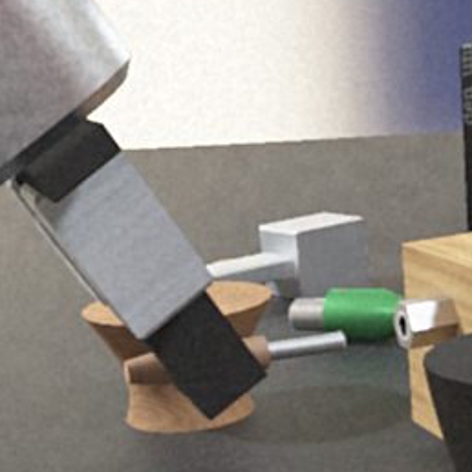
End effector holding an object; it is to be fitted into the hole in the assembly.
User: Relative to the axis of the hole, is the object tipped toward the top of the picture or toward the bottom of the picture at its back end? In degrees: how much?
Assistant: Up, 1 degree
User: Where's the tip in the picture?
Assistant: (343, 341)
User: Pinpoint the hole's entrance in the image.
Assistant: (403, 325)
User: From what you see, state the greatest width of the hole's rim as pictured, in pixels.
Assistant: 22 px
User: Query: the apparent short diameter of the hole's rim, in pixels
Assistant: 8 px
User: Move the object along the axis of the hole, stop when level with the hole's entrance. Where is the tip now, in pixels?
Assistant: (403, 330)
